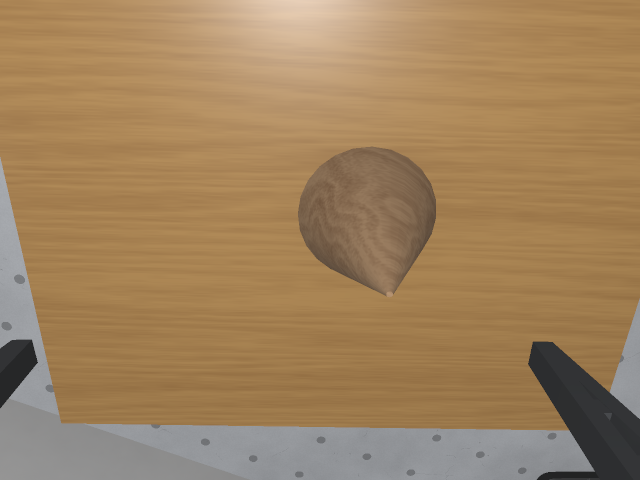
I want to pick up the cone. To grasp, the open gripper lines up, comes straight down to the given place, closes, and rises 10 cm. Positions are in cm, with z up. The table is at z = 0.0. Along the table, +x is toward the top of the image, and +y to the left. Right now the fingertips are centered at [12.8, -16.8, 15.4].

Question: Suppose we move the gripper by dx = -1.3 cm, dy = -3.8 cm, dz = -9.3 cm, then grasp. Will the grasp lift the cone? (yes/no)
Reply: no

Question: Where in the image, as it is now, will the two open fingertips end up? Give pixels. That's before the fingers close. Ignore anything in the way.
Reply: [265, 237] and [525, 239]

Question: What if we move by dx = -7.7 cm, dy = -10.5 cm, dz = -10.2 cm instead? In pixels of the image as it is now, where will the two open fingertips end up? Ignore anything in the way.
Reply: [418, 356] and [639, 356]

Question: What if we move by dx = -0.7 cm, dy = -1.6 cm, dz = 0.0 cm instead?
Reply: [120, 378] and [600, 379]

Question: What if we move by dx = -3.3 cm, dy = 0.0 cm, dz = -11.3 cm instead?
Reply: [185, 261] and [416, 262]

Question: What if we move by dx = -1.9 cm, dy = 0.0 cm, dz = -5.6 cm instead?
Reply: [138, 298] and [452, 299]
